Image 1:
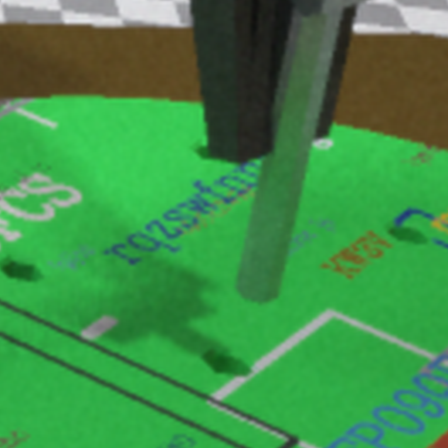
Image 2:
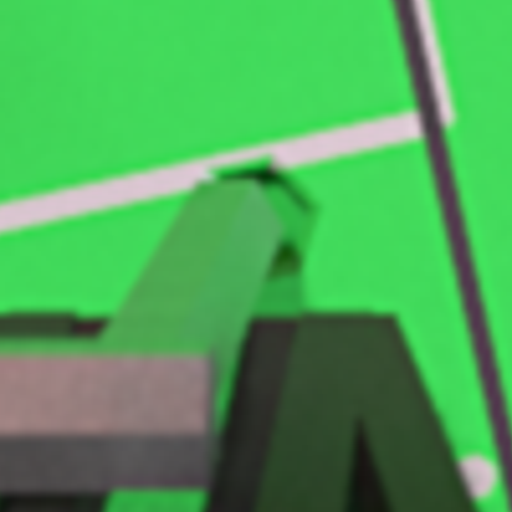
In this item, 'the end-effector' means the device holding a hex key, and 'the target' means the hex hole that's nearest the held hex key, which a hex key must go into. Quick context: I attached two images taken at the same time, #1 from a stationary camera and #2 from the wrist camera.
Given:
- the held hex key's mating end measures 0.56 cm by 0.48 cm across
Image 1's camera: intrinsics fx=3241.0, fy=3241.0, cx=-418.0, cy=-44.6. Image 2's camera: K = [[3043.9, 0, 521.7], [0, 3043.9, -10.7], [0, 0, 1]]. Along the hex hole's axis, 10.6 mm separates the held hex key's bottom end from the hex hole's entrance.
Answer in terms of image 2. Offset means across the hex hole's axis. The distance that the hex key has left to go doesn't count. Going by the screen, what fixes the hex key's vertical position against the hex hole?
Bring it lower
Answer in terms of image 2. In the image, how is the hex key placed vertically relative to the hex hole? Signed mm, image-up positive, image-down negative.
+1.3 mm
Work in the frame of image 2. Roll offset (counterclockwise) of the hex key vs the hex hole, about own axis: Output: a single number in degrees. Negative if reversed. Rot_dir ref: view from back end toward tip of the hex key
-13
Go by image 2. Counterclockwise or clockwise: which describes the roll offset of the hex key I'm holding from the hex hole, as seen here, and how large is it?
Clockwise, 13°.
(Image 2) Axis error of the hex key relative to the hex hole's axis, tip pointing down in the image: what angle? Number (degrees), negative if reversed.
0
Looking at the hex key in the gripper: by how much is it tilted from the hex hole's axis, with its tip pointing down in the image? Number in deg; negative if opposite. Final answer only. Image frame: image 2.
0
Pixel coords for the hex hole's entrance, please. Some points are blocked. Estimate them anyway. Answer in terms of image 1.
(229, 362)
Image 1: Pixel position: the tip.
(256, 294)
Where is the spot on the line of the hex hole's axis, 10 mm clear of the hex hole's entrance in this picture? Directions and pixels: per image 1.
(245, 294)
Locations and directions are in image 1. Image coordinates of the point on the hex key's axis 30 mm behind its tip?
(302, 81)
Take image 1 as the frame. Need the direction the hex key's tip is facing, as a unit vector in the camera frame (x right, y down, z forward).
[-0.11, 0.91, 0.40]
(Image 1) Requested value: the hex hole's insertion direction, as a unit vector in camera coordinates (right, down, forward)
[-0.12, 0.91, 0.40]
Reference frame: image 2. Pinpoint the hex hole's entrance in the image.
(252, 221)
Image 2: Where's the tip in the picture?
(227, 226)
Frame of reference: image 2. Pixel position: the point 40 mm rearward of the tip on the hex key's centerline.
(139, 402)
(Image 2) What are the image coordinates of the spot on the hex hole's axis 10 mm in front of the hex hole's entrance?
(234, 251)
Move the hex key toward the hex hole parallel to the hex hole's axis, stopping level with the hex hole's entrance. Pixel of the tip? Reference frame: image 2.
(246, 195)
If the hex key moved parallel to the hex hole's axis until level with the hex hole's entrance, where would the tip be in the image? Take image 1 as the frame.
(239, 366)
